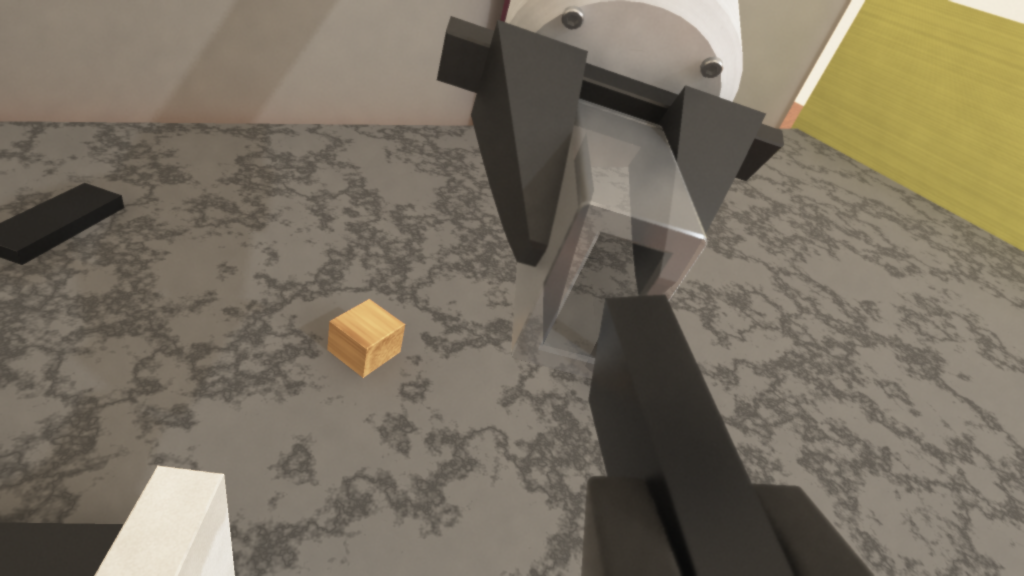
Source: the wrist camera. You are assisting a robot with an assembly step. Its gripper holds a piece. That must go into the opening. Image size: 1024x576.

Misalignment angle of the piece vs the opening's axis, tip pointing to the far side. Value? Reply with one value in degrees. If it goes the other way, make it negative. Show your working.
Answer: If it were straight, the piece would be seen about 47° from end-on
It's seen about 51° from end-on
Its back end leans 51 - 47 = 4° to the far side, so its tip points to the near side
Final answer: -4
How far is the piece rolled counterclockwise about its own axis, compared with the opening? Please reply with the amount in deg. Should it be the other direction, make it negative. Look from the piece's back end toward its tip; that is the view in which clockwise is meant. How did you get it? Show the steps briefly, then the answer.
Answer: Across its tip, its midline runs from (595, 352) to (650, 348)
Matched to the opening, that would run from (597, 346) to (647, 354)
So it's rolled about 17° counterclockwise
Final answer: 17
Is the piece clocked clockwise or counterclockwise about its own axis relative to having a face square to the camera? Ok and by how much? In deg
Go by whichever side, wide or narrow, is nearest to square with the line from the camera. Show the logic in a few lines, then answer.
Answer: Across its tip, its midline runs from (595, 352) to (650, 348)
Square to the camera, that would run from (596, 358) to (650, 342)
So it's rolled about 20° clockwise
Final answer: clockwise, 20 deg
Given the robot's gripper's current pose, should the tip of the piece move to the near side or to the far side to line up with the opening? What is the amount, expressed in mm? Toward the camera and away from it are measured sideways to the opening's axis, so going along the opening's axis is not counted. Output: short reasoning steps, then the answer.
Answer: Tip at (623, 350), opening at (600, 305)
Gap along the axis ≈ 9.7 mm
Pushed straight in, it lands at (617, 313)
Its miss has a component of 10.7 px to the far side
Scale that way ≈ 3.87 px/mm
Offset = 10.7 / 3.87 = 2.8 mm
Final answer: near side, 2.8 mm
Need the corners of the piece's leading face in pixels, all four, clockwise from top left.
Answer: (605, 297), (665, 293), (638, 394), (588, 398)
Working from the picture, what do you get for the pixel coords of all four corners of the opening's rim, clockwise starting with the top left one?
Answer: (600, 236), (666, 255), (599, 362), (543, 347)
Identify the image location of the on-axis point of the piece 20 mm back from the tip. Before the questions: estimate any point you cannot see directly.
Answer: (656, 450)
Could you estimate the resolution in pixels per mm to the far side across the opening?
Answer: 3.9
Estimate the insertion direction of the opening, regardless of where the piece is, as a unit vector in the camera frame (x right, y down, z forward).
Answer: [0.05, -0.63, 0.77]
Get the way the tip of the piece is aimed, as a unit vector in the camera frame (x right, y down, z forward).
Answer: [-0.09, -0.66, 0.75]
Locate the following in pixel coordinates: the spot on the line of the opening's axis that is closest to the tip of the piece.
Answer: (604, 341)
